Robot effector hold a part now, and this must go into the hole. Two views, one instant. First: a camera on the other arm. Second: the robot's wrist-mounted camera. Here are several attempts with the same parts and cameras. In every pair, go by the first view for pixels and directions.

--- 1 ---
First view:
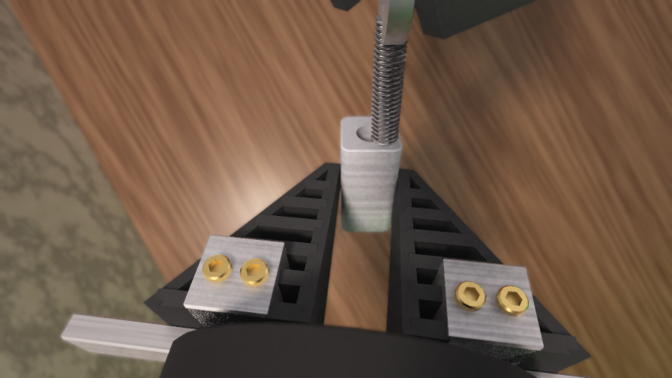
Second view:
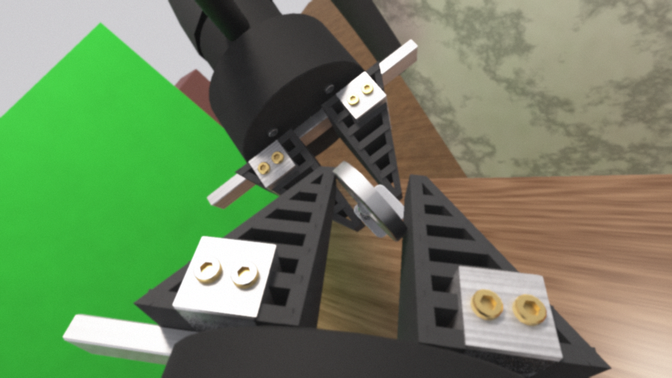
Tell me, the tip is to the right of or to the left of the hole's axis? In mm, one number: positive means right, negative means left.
3.7
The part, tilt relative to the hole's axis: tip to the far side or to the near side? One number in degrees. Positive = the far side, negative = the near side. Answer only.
-1.5
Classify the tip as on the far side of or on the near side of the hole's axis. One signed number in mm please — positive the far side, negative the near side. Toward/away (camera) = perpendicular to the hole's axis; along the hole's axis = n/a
-2.6
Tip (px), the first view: (384, 138)

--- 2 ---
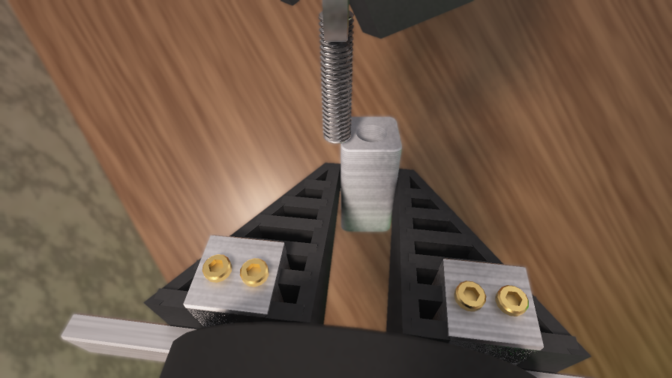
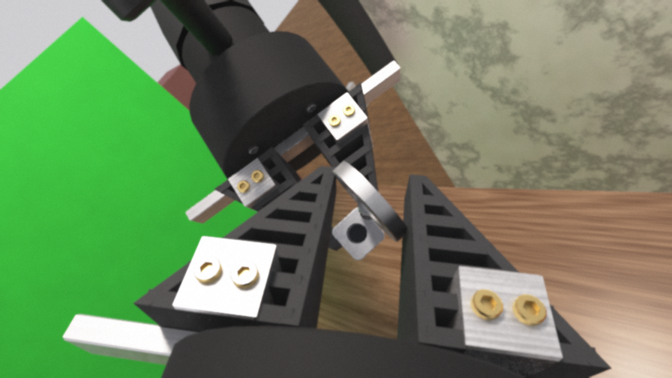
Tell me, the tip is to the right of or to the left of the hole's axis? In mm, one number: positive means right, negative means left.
-9.8
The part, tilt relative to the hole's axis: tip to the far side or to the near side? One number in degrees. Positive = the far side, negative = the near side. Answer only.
0.0
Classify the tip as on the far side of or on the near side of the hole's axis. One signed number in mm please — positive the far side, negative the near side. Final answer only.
-4.4
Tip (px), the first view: (337, 136)

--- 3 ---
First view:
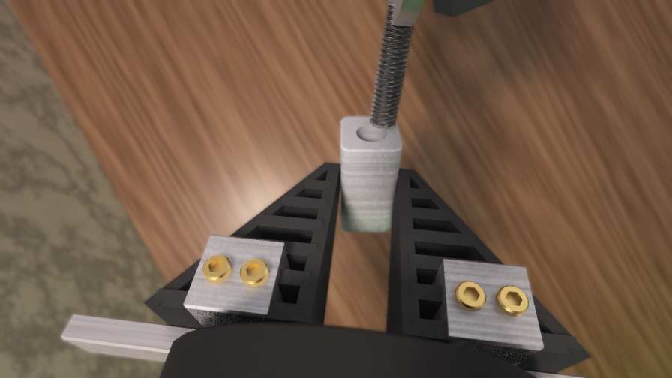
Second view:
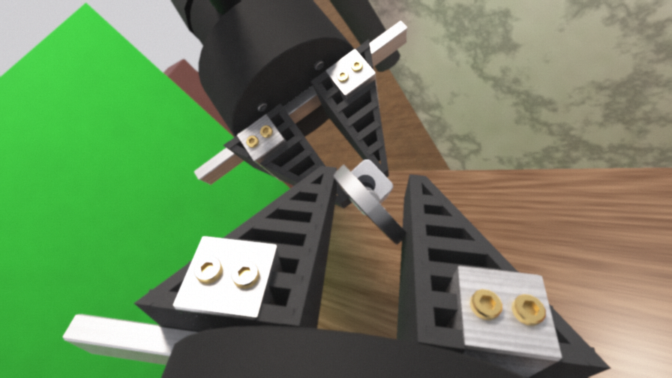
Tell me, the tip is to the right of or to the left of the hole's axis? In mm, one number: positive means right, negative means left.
2.9
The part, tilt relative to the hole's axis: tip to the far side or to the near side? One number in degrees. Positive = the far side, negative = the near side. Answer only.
-8.9
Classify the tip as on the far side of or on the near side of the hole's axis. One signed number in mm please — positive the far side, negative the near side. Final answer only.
4.2
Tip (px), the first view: (382, 123)

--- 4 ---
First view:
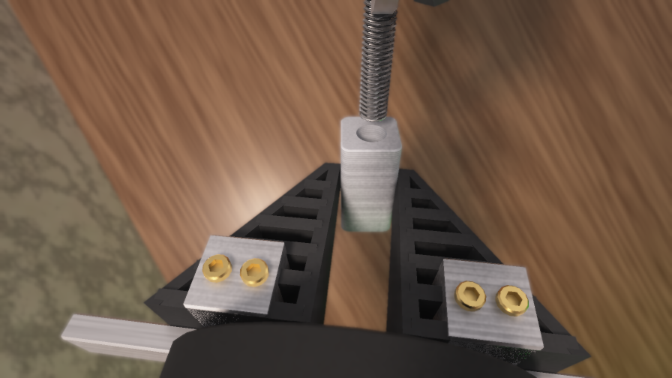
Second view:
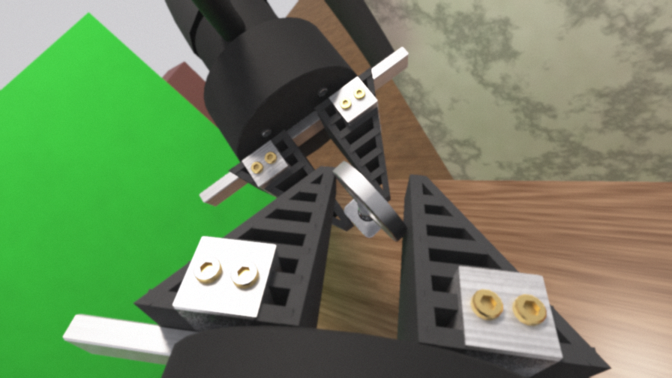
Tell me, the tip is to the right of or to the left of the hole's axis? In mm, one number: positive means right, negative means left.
0.0
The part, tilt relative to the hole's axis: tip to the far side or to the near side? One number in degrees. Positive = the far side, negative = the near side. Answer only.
0.0
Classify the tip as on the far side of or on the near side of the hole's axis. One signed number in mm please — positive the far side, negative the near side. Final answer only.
0.0
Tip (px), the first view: (372, 114)

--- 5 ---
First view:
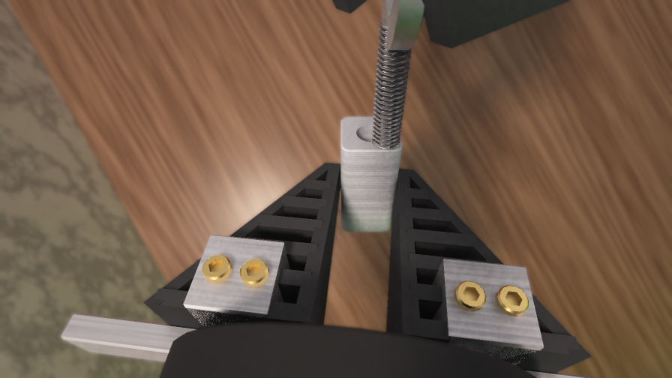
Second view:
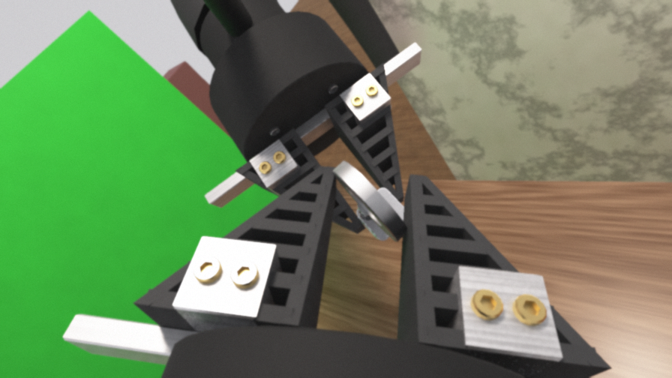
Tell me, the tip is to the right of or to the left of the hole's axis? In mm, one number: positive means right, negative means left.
4.1
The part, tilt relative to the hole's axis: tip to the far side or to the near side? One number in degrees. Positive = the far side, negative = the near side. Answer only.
0.3
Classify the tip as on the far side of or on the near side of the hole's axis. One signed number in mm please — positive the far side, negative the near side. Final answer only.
-4.1
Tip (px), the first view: (385, 141)

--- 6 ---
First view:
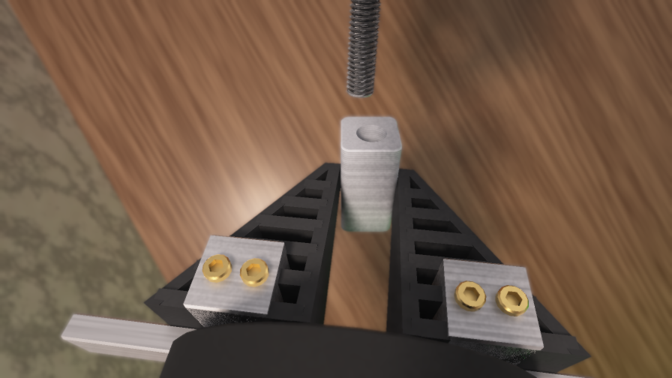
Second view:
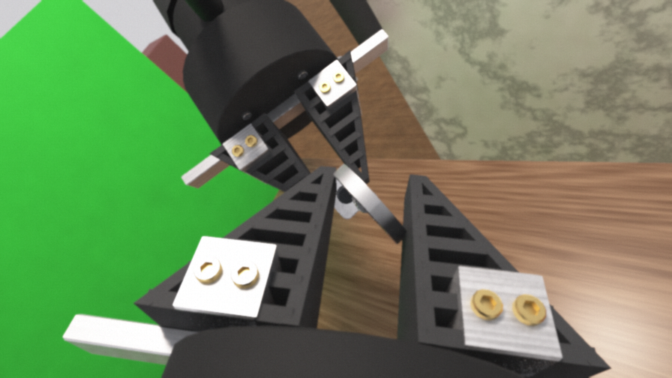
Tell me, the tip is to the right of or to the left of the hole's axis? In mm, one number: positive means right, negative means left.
-4.0
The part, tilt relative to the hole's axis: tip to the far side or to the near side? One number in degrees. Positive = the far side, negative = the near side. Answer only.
-5.2
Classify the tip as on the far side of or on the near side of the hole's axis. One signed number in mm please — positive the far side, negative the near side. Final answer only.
5.8
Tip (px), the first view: (359, 92)
